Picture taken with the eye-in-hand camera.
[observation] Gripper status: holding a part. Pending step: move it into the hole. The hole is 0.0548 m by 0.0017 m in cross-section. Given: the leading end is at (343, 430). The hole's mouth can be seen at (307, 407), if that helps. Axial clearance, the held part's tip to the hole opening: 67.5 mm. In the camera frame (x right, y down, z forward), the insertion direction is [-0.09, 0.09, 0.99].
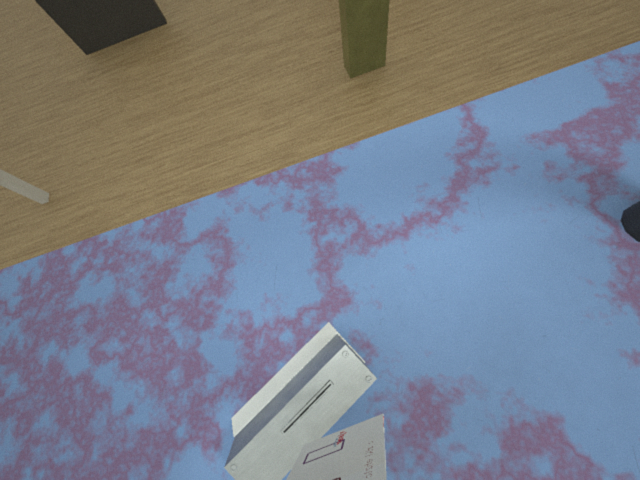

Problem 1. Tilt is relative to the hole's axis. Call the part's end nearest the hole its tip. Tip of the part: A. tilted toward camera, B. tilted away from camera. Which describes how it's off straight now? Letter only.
B
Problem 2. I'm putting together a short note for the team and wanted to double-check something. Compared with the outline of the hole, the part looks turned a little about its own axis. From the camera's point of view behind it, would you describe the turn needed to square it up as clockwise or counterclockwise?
Counterclockwise
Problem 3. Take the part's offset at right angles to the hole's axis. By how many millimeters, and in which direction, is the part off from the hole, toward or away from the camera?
13.3 mm toward the camera
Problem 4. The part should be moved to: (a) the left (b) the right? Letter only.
a
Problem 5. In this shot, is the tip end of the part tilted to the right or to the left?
It's tilted to the right.
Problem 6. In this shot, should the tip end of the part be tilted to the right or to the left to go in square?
It should be tilted to the left.
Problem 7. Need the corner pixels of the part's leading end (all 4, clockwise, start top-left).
(306, 443), (380, 414), (381, 415), (306, 445)
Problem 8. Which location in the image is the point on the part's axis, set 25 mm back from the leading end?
(337, 450)
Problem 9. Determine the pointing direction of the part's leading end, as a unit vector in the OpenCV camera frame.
[0.21, 0.20, 0.96]
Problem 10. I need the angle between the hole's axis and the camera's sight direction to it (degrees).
25
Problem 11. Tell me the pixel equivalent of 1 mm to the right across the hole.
1.2
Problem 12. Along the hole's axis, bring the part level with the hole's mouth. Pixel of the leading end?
(328, 385)
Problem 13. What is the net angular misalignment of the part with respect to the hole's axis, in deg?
18
